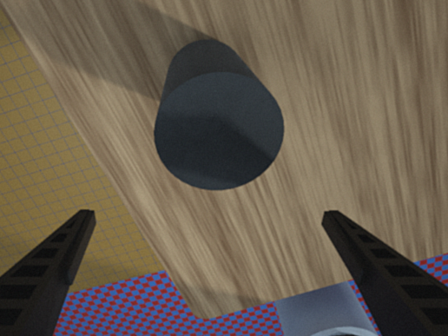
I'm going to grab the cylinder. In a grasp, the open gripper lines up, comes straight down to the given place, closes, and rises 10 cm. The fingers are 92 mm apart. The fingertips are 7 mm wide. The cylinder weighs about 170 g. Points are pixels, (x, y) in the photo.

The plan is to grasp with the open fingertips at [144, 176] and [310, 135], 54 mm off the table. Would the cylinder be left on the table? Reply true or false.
true
